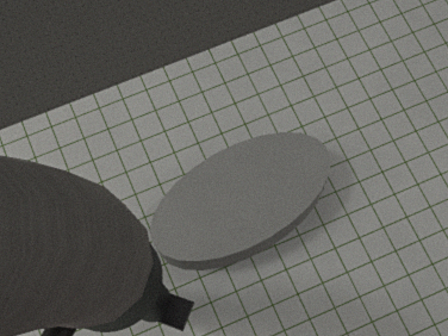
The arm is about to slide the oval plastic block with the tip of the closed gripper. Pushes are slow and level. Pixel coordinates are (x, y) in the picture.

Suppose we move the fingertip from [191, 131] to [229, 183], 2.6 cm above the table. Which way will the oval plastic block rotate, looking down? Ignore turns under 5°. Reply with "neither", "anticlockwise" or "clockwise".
neither

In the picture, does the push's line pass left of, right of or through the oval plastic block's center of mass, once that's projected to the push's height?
Through it

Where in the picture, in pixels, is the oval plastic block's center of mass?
[242, 201]

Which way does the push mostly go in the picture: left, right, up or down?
down
